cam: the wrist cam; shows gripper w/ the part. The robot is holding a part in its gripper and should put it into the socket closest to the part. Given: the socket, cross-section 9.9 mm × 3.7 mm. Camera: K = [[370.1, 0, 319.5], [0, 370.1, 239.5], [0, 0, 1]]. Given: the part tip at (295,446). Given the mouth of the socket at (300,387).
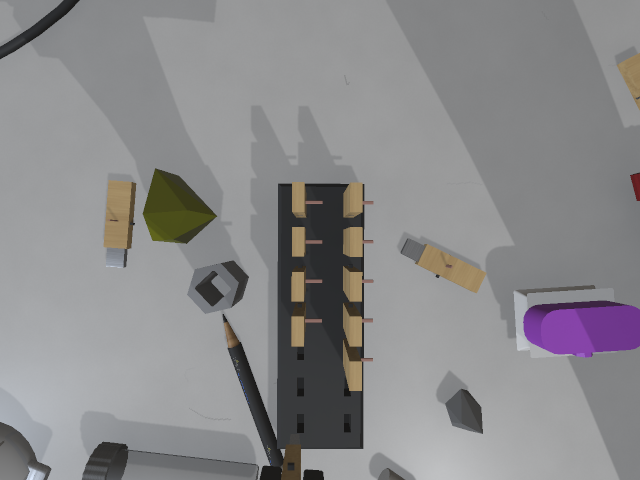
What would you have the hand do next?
It's lined up and straight, so slide it straight in.
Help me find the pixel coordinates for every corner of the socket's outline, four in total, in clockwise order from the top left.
(297,377), (304,377), (303,396), (297,396)
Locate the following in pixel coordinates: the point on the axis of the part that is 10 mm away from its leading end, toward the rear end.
(293,461)
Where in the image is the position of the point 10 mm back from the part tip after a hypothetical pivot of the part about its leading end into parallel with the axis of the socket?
(293,461)
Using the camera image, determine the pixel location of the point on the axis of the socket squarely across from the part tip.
(295,446)
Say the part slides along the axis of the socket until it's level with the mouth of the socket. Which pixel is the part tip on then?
(300,386)
